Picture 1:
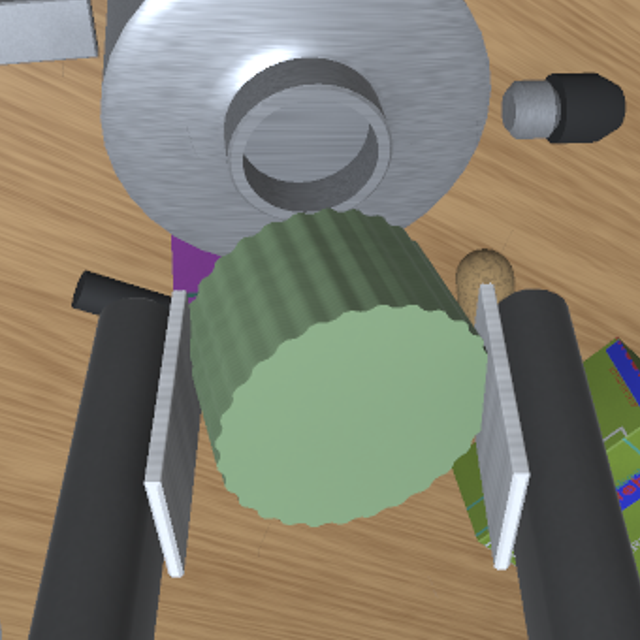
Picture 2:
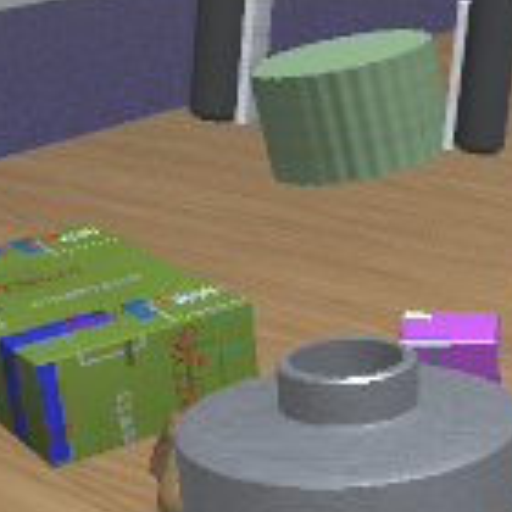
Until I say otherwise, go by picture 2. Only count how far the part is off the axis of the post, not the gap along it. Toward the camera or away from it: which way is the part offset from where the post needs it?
Toward

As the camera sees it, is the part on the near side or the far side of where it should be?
the near side

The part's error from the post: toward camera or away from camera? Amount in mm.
Toward camera, 4 mm.

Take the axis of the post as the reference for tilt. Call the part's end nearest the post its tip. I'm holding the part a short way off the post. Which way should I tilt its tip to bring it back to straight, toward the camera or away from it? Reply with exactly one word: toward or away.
toward

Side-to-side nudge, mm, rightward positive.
-5 mm

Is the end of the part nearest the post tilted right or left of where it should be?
right

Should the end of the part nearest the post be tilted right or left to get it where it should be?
left
